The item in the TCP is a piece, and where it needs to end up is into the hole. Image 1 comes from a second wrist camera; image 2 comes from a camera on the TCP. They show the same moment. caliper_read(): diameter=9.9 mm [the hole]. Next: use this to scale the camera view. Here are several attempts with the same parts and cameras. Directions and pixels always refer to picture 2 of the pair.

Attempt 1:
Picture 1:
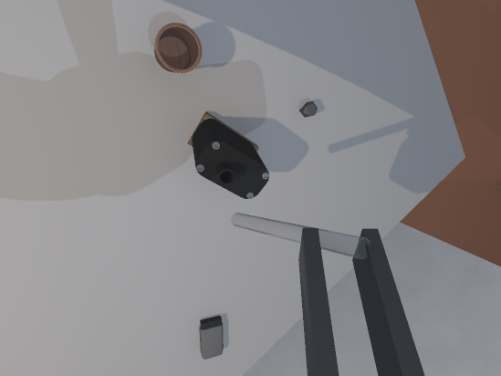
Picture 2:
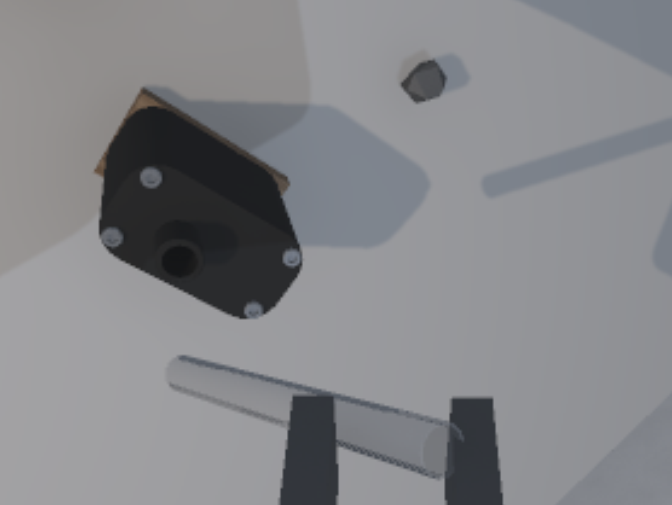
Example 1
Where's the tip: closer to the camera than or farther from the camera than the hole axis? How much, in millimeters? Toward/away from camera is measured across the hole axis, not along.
Farther, 1.5 mm
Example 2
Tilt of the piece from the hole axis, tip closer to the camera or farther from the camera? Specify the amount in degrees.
Farther, 24°
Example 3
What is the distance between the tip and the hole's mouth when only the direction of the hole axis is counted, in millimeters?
54.8 mm

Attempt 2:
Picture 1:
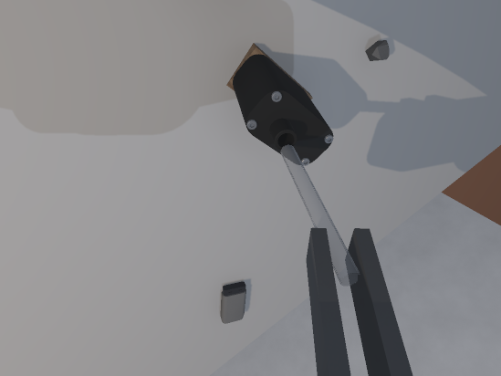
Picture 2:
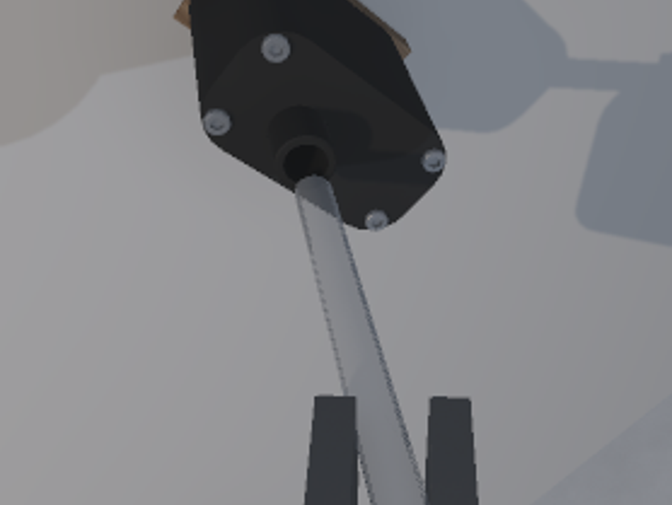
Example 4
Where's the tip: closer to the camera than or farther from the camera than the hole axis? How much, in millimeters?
Farther, 7.1 mm
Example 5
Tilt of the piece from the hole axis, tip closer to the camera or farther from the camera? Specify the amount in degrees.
Farther, 2°
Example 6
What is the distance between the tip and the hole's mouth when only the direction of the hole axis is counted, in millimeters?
0.6 mm

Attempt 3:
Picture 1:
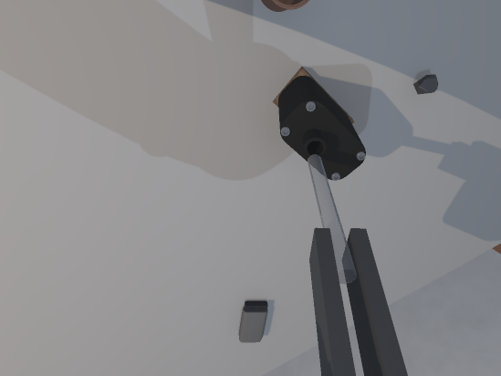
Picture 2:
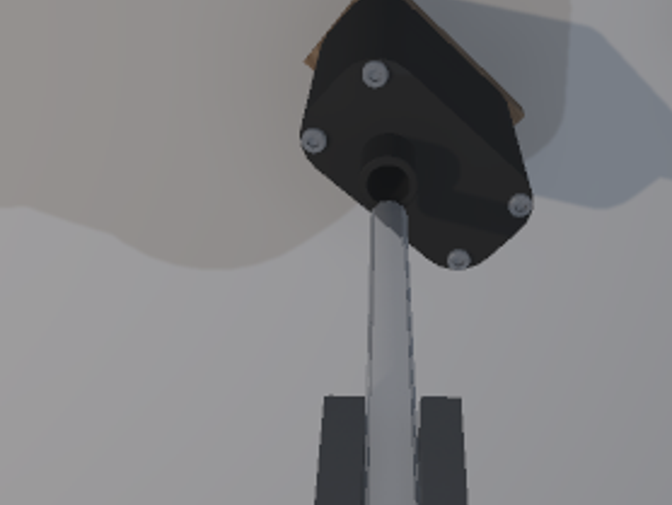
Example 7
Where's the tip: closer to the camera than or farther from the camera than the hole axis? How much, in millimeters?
Farther, 7.8 mm
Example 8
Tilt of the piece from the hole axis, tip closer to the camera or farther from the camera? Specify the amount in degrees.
0°
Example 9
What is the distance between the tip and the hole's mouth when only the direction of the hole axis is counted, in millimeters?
0.5 mm

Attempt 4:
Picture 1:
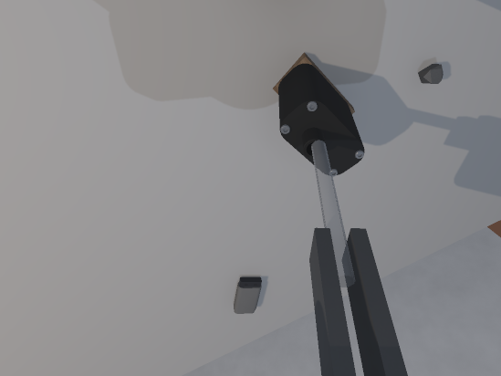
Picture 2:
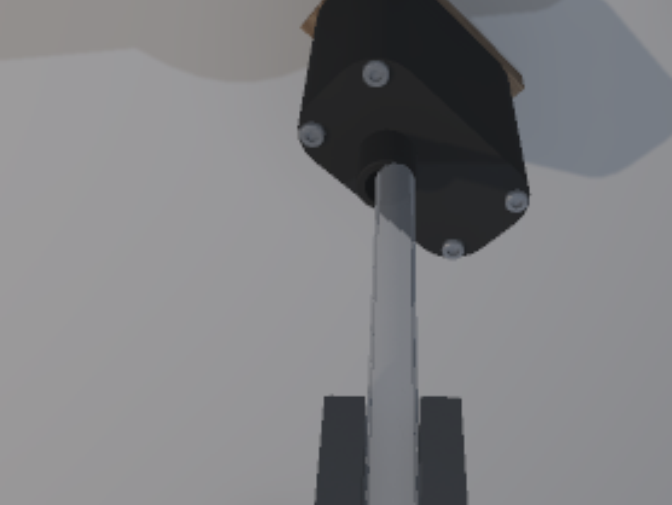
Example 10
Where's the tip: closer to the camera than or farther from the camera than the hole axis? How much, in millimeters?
Closer, 2.6 mm
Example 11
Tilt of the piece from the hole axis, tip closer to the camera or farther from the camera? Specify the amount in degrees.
0°
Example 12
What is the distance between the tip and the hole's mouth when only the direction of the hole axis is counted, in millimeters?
0.8 mm
